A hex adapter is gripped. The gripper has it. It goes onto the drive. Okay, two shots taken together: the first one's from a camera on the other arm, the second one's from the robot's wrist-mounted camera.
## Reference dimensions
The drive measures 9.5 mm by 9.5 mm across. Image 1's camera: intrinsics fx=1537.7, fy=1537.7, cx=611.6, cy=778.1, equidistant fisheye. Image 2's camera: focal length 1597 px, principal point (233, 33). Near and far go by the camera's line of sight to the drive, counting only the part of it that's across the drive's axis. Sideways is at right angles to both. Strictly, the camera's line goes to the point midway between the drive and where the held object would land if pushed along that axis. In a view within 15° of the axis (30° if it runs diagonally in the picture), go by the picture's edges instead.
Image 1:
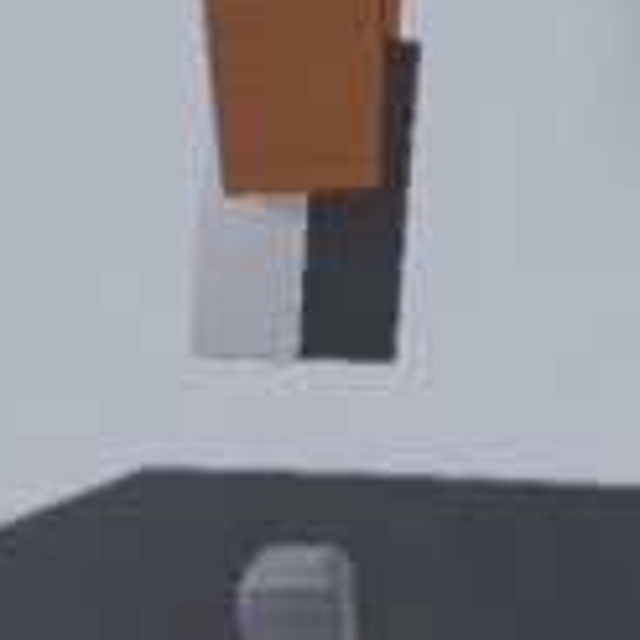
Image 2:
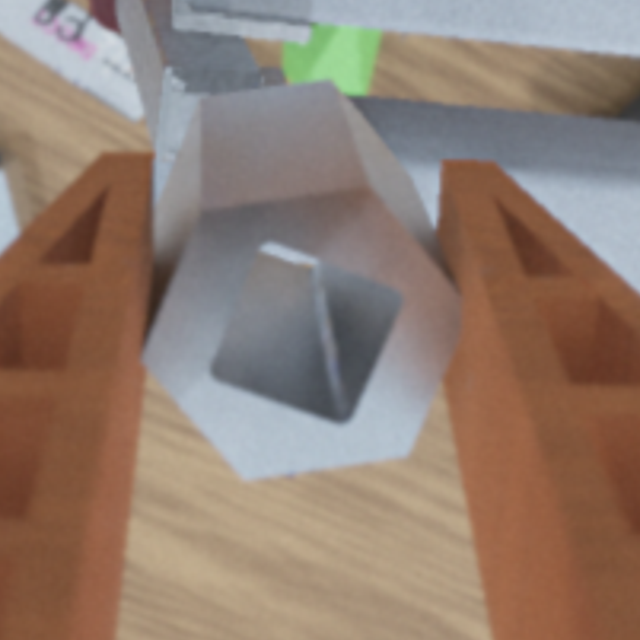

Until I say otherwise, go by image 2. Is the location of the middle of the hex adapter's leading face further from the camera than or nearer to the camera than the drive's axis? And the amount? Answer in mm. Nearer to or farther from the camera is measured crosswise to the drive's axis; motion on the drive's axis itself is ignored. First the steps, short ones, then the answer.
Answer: Image 2: leading end at (281, 195), drive at (212, 124)
Image 1: leading end at (290, 356), drive at (294, 554)
Let g be the gap along the axis, d the offset away from image 2's camera, and s the offset to the right in image 2
s ≈ 3.2 mm
In image 2 it looks 7.4 mm out along the axis: 0.38 g + 0.92 d - 0.03 s = 7.4
In image 1 it looks 18.3 mm out along the axis: 0.96 g - 0.07 d - 0.28 s = 18.3
Solving: g = 20.0 mm, d = -0.1 mm
Final answer: Nearer, 0.1 mm

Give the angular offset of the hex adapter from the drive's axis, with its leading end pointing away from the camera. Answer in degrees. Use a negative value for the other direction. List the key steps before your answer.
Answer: Leading end at (281, 195)
20 mm back along its center line: (297, 283)
If it were straight, that would be at (332, 310)
The difference has a component of 36.6 px nearer to the camera
At about 12.74 px/mm, that's 36.6 / 12.74 = 2.9 mm
Its tail end leans asin(2.9 / 20) = 8° that way, so its leading end points further from the camera
Final answer: 8

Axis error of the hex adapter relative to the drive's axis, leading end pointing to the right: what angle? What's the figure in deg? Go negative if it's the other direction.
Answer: 5

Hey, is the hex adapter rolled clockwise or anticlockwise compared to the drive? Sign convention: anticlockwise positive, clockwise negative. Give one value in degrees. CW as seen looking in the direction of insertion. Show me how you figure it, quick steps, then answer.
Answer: Across its leading end, its midline runs from (175, 156) to (386, 234)
Matched to the drive, that would run from (168, 184) to (393, 206)
So it's rolled about 15° clockwise
Final answer: -15

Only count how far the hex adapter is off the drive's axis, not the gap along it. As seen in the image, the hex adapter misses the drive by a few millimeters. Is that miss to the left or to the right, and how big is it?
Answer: To the right, 3.2 mm

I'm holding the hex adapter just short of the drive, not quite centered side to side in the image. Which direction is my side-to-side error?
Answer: Rightward.

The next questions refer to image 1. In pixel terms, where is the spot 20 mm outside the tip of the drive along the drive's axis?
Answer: (280, 352)

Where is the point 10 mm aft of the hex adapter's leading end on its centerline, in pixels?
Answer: (297, 248)

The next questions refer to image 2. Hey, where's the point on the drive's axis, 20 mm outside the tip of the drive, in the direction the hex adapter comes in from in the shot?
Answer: (245, 212)

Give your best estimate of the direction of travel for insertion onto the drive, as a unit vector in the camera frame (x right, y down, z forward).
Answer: [-0.15, -0.30, 0.94]

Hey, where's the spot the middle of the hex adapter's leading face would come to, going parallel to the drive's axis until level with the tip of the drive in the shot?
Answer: (243, 109)

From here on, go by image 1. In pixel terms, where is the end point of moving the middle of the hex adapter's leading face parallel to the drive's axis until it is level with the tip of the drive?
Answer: (304, 563)
